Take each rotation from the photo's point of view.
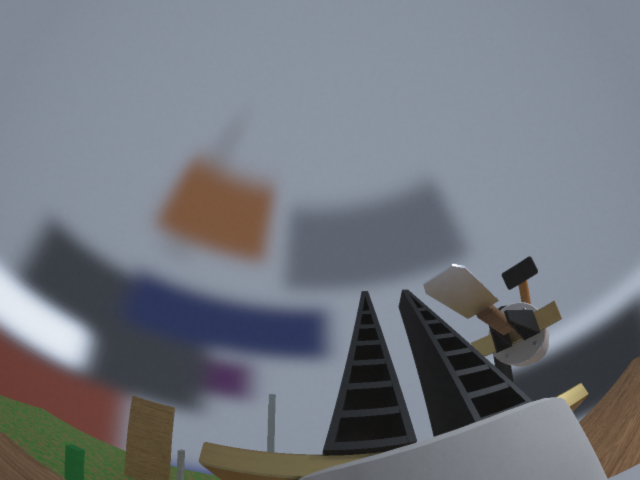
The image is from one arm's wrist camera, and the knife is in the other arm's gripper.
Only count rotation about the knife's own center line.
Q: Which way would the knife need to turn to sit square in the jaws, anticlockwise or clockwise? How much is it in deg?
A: Clockwise, 4 degrees
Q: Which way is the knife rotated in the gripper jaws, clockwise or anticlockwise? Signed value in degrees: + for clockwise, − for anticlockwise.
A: -4
